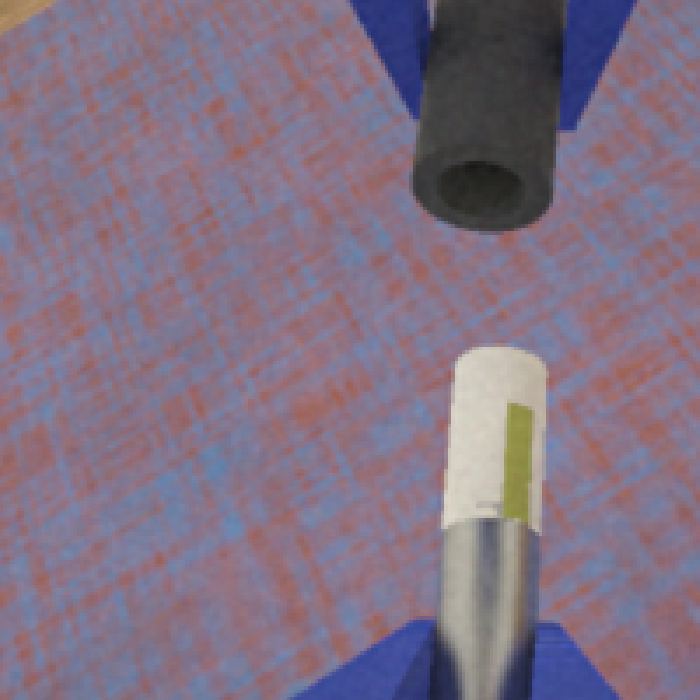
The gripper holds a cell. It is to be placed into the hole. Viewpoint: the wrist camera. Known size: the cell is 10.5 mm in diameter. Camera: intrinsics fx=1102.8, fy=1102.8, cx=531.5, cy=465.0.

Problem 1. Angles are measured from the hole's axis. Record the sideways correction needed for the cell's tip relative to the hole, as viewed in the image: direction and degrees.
Right, 2°
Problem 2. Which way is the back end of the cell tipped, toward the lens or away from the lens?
Toward the lens
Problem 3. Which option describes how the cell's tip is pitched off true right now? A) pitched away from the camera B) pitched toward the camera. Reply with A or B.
A
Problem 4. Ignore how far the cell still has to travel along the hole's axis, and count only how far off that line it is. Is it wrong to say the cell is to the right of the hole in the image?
No
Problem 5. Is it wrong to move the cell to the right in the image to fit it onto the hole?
Yes
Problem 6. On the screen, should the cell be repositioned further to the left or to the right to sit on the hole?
It should be repositioned further to the left.
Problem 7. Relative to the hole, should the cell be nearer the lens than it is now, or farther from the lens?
Nearer
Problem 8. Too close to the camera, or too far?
Too far.
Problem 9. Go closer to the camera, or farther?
Closer.
